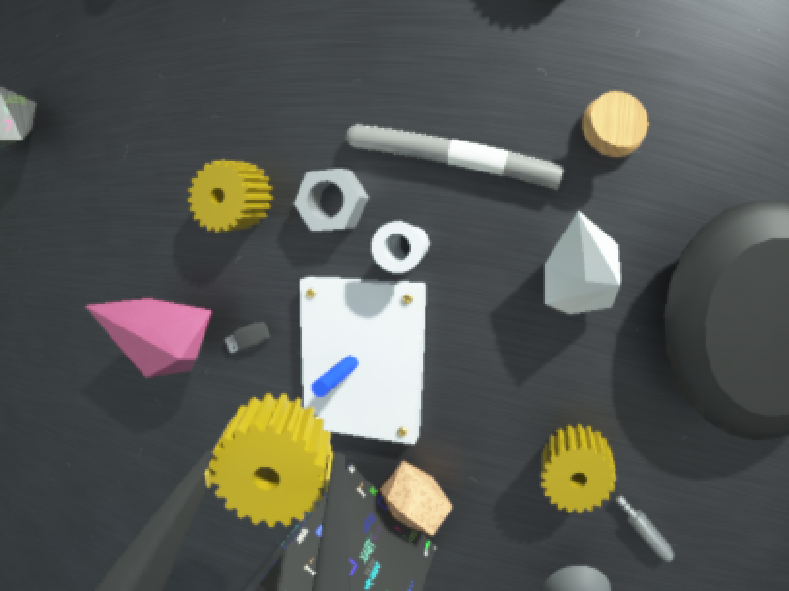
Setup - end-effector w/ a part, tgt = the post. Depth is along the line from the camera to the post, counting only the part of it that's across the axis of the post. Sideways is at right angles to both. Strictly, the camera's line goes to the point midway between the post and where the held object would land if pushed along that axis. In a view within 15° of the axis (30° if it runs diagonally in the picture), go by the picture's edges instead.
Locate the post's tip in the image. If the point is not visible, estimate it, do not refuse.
[319, 388]
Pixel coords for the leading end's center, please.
[279, 442]
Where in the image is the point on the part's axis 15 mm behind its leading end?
[270, 466]
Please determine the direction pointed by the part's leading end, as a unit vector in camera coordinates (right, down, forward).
[0.01, -0.43, 0.90]
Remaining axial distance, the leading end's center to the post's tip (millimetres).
45.0 mm
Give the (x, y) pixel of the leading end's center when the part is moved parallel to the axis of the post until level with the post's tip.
[332, 393]
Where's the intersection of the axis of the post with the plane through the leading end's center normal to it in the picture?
[263, 435]
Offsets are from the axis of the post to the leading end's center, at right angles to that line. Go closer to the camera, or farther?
Farther.
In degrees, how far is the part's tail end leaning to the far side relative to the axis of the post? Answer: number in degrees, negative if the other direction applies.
-12
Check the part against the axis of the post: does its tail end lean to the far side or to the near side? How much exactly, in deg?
Near side, 12°
